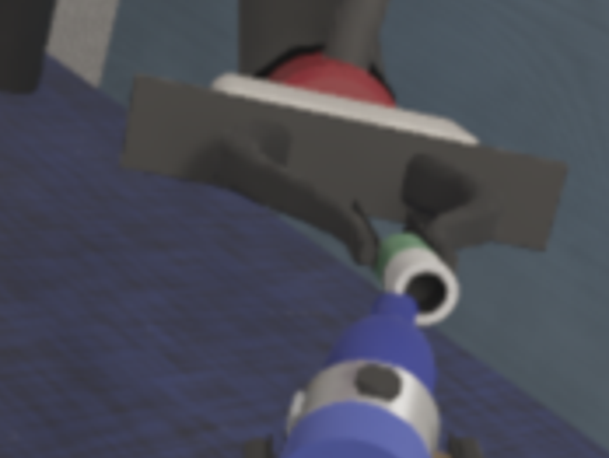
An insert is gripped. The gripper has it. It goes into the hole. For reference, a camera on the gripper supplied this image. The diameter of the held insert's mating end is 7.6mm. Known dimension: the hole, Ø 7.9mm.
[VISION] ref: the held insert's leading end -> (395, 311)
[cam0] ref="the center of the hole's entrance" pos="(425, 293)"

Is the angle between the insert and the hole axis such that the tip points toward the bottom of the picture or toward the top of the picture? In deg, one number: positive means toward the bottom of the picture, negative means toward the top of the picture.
-11

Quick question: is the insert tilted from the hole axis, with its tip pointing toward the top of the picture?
yes

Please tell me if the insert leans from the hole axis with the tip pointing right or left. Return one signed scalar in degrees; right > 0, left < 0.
16

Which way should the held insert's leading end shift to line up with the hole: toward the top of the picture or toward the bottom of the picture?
up

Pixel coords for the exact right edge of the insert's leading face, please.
(418, 314)

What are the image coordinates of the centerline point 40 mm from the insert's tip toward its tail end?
(364, 435)

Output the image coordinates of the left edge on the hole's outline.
(402, 293)

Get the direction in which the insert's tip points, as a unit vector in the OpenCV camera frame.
[0.17, -0.52, 0.83]

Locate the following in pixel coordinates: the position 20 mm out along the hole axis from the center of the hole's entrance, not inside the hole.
(452, 325)

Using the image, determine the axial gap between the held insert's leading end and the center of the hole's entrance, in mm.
3.6 mm

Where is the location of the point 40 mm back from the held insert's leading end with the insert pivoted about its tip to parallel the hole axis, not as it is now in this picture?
(449, 388)

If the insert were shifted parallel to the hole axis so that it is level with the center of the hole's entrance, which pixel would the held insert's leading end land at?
(391, 306)

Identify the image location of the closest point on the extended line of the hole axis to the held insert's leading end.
(430, 298)
